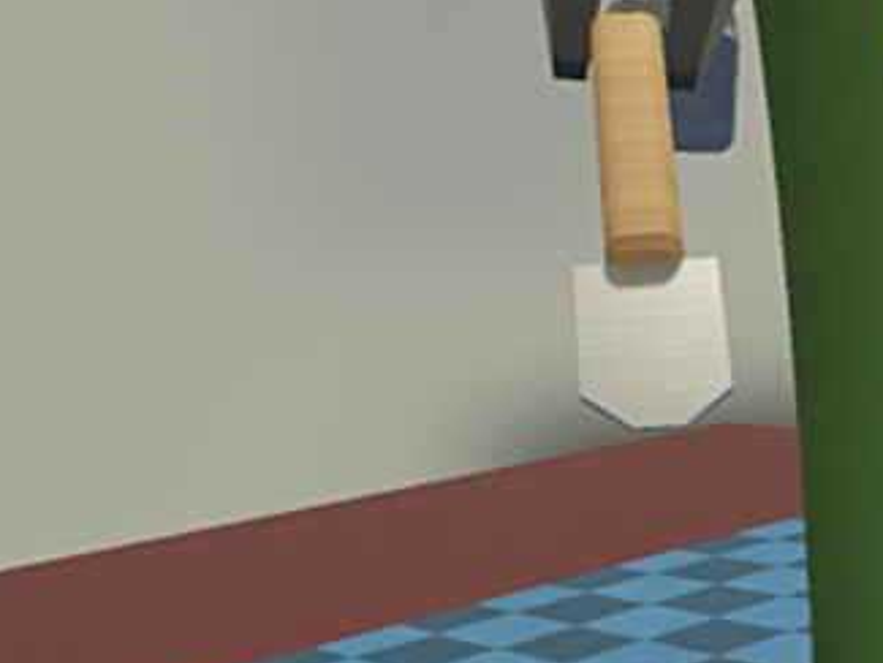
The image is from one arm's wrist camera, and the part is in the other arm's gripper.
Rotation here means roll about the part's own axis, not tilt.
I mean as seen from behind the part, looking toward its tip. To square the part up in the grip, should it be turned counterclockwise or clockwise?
Counterclockwise

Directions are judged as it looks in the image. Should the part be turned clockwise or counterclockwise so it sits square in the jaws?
Clockwise

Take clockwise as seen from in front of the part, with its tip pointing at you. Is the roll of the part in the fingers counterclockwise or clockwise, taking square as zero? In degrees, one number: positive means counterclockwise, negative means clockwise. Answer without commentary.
5
